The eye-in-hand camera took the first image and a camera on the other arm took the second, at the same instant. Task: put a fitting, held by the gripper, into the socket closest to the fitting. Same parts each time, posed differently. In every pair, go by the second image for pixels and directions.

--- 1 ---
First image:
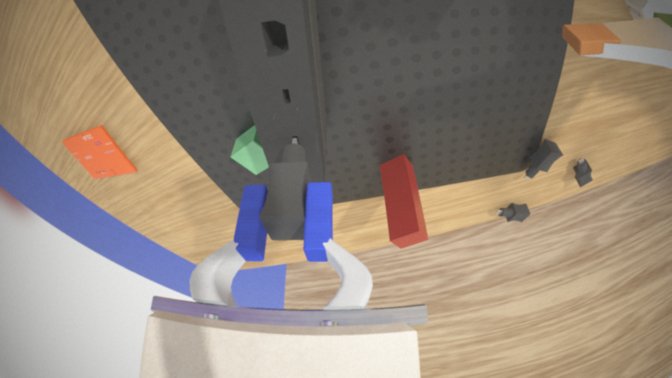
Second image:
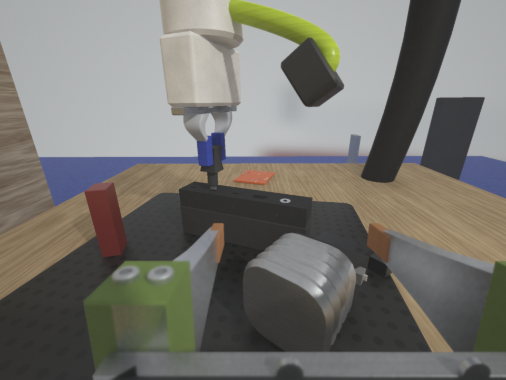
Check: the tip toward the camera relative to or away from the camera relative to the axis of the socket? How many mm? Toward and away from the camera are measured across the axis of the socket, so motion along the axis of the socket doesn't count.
0 mm
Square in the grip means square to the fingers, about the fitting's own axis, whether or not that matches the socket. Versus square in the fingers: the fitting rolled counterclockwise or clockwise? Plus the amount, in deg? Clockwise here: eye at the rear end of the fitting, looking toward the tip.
0°
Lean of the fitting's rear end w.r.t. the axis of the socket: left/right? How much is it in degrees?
0°
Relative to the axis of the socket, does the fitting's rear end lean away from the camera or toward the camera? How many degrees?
0°
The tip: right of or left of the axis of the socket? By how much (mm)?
0 mm
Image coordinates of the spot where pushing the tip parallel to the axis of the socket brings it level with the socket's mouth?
x=213, y=190
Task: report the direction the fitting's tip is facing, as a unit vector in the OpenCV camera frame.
[0.01, 0.93, 0.36]

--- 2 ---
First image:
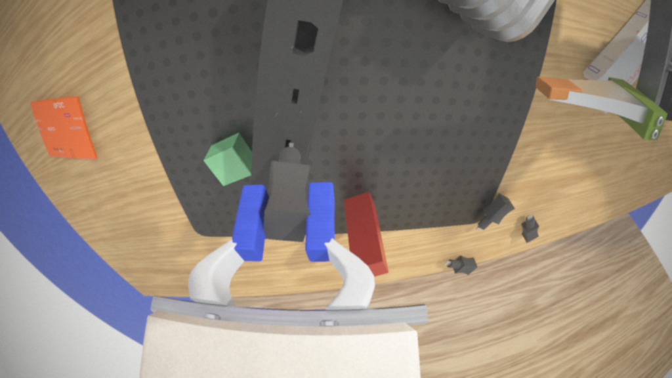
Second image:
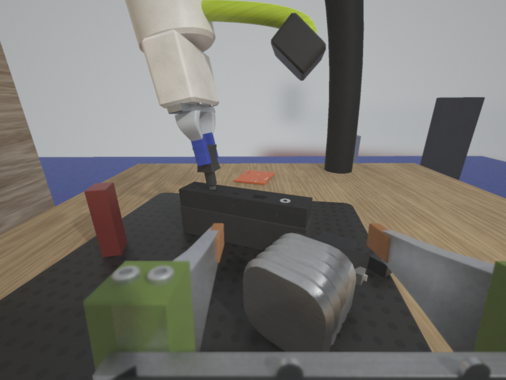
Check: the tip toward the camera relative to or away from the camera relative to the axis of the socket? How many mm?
toward, 1 mm
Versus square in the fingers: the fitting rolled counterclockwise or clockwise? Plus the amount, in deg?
clockwise, 16°
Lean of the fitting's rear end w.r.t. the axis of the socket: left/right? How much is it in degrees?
left, 6°
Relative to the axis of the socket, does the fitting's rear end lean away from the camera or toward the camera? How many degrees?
away, 1°
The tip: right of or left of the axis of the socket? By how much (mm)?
left, 1 mm
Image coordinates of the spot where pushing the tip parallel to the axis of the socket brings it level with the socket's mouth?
x=212, y=190
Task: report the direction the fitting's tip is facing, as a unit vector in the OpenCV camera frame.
[0.12, 0.93, 0.35]
